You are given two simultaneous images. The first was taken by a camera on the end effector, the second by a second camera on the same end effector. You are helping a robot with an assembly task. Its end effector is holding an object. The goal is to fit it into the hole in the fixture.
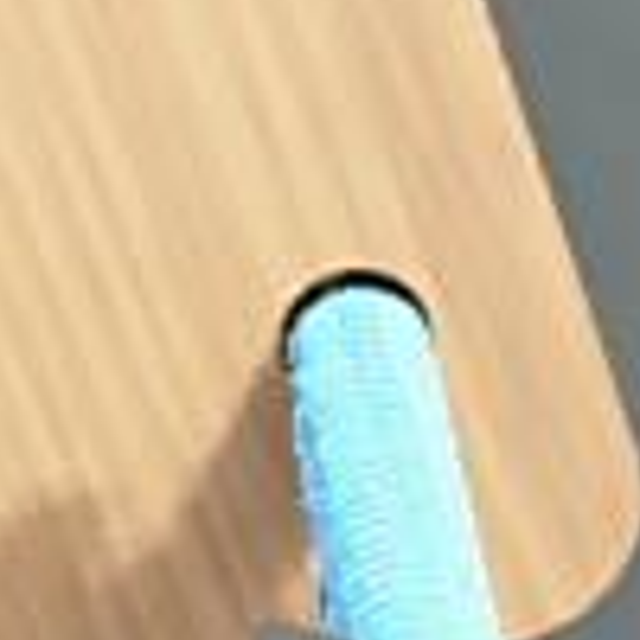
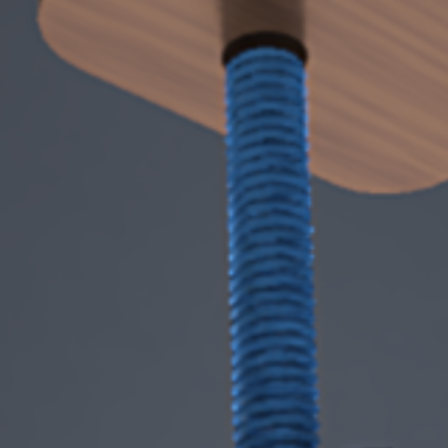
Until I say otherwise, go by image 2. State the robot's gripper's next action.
It's lined up and straight, so guide it straight in.
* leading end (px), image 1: (357, 352)
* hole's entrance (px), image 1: (355, 339)
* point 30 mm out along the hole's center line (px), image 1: (407, 617)
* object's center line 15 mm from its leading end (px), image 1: (381, 482)
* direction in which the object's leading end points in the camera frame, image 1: [-0.11, -0.41, 0.91]
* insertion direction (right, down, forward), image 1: [-0.11, -0.41, 0.90]
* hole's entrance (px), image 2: (264, 58)
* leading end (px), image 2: (265, 71)
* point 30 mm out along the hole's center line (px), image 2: (273, 340)
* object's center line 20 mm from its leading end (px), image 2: (271, 256)
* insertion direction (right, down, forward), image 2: [-0.03, -0.95, 0.30]
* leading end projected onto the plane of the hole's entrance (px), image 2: (264, 57)
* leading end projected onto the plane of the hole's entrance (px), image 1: (355, 340)
